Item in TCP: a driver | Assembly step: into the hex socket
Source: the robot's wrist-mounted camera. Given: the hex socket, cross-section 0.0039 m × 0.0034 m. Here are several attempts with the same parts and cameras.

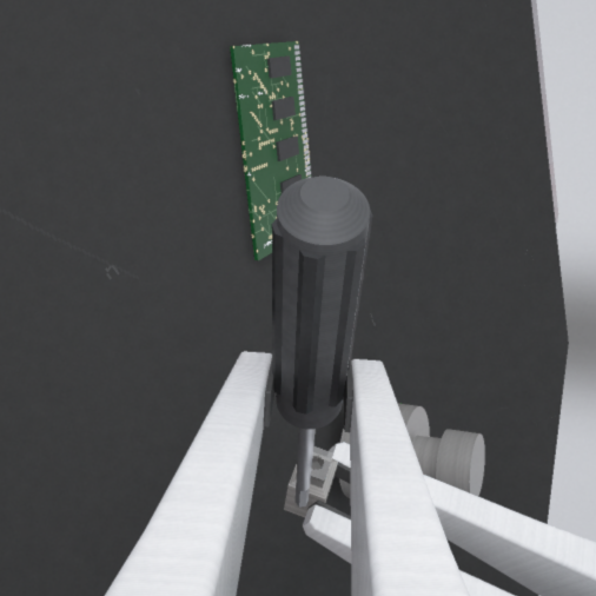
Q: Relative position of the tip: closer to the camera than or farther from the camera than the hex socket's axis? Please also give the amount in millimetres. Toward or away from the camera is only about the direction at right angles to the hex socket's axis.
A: 10.3 mm closer
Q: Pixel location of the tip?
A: [301, 501]

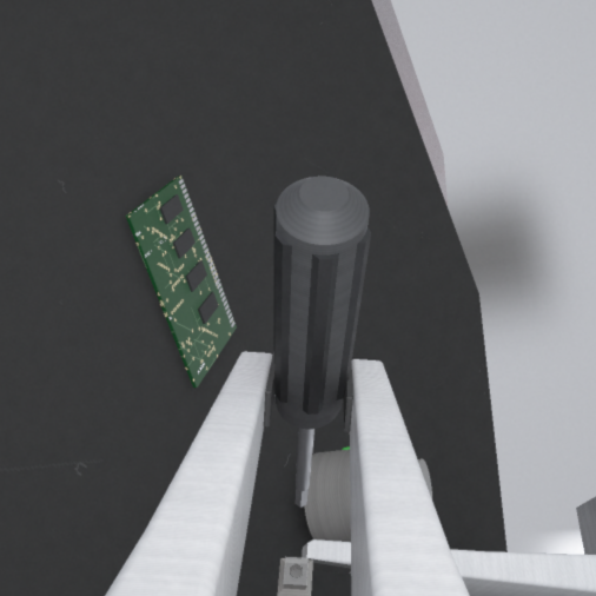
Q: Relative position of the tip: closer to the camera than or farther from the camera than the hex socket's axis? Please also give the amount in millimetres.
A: 0.0 mm
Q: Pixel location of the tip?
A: [301, 501]

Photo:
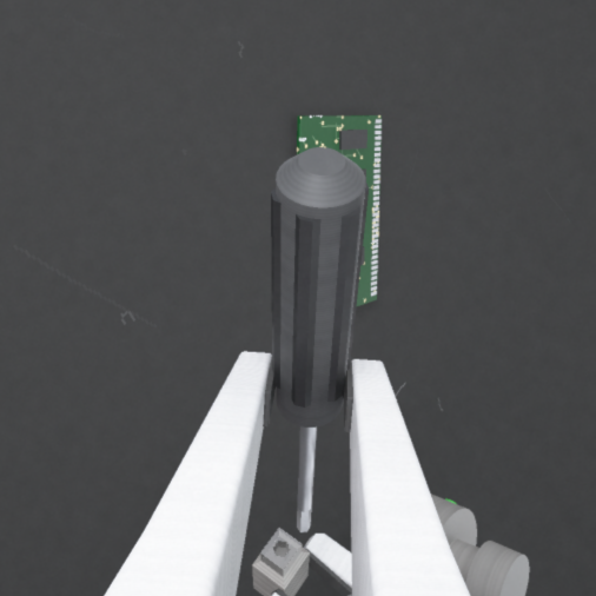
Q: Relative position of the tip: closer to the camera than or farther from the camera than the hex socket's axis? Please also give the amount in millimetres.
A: 0.7 mm farther
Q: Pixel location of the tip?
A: [303, 526]

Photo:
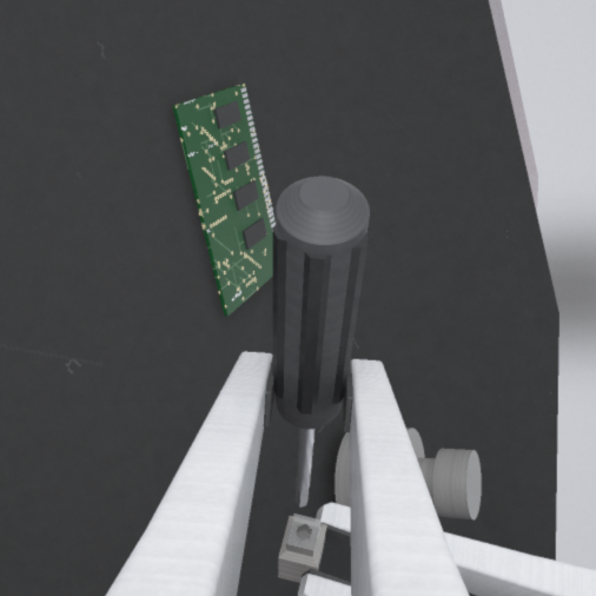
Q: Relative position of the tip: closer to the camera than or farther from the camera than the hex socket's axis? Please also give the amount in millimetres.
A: 3.7 mm farther
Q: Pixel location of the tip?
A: [301, 501]

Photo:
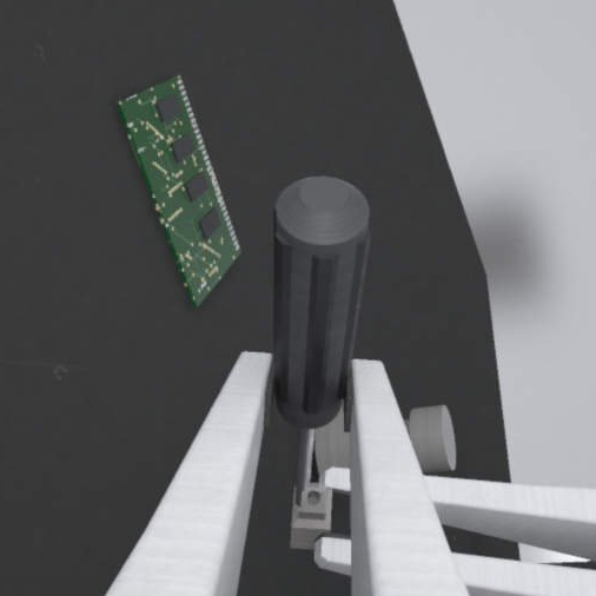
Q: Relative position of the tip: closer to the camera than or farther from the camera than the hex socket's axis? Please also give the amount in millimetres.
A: 4.4 mm closer
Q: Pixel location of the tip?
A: [301, 501]

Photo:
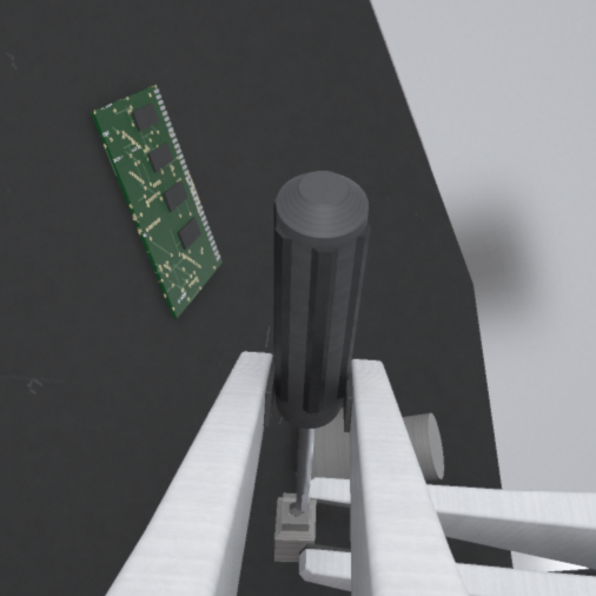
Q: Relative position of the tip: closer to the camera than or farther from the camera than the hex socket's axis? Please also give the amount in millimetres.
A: 2.1 mm closer
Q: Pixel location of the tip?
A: [301, 505]

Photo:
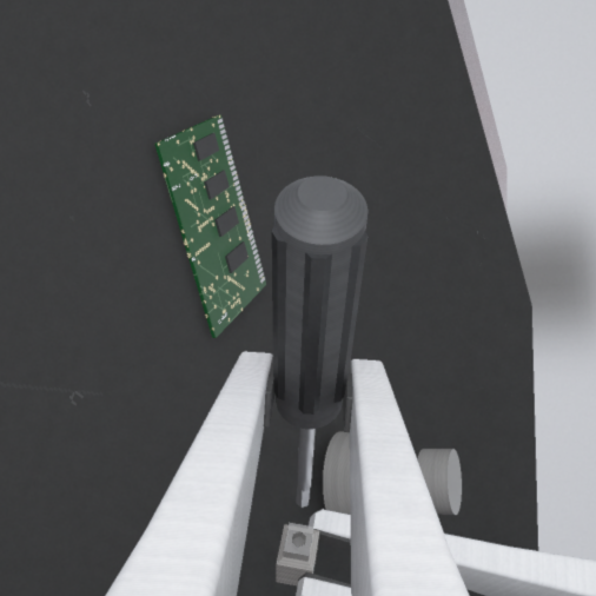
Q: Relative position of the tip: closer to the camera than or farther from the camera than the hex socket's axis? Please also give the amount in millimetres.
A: 0.1 mm farther
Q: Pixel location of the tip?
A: [302, 501]

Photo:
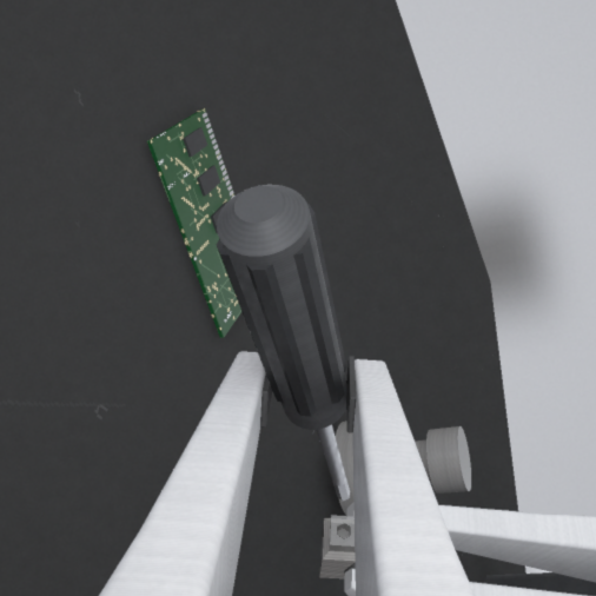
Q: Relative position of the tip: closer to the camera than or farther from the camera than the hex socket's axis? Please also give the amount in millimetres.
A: 1.1 mm farther
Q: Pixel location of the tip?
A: [343, 494]
